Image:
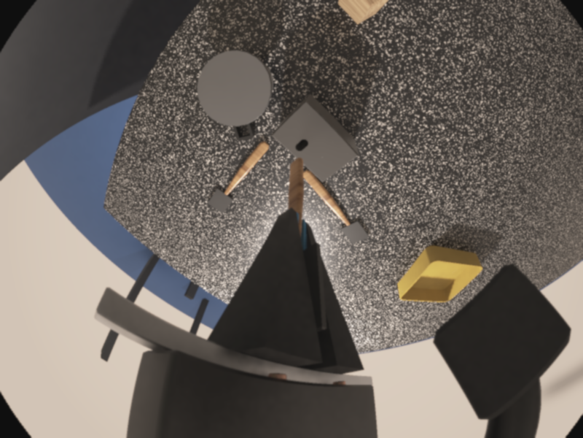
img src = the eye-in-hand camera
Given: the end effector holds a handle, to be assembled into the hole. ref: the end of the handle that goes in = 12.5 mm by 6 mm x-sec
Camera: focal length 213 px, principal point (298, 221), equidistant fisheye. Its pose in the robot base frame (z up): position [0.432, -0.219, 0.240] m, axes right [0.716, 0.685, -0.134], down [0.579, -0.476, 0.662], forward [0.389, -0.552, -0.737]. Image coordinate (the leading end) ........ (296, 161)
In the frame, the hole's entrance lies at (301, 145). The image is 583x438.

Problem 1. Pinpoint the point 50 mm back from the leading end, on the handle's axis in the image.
(296, 192)

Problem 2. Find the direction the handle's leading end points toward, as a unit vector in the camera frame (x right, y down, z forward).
[0.00, -0.66, 0.75]

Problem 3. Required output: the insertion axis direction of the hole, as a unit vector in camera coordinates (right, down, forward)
[0.13, -0.66, 0.74]

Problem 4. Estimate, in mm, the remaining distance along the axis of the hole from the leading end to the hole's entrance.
Can't tell exactly at this size: probably 16 to 38 mm. A closer look would help.

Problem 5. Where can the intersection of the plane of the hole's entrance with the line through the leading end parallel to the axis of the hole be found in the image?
(300, 150)

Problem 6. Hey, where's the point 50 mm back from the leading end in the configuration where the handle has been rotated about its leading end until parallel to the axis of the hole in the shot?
(286, 192)

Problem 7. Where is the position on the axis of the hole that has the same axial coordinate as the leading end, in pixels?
(298, 155)

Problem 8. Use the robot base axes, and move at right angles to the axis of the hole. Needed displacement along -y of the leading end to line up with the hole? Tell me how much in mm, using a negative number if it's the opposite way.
-4.7

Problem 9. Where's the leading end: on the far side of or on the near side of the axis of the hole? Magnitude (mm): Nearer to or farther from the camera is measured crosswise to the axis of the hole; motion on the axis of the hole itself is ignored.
far side, 5.4 mm

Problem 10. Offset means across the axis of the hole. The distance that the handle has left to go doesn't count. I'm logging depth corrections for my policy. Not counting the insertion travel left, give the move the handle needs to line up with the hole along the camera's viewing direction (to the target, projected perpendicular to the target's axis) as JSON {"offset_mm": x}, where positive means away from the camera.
{"offset_mm": -5.4}

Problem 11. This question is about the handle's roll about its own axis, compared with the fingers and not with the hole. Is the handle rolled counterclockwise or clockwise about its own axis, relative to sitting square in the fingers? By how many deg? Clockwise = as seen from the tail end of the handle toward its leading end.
counterclockwise, 6 deg

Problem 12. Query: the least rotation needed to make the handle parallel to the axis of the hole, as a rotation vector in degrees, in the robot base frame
[6, -5, 0]

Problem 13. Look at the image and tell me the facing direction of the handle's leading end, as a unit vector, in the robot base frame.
[-0.09, -0.10, -0.99]

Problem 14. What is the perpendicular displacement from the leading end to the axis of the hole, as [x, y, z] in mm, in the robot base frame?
[-2.7, 4.7, 0.0]
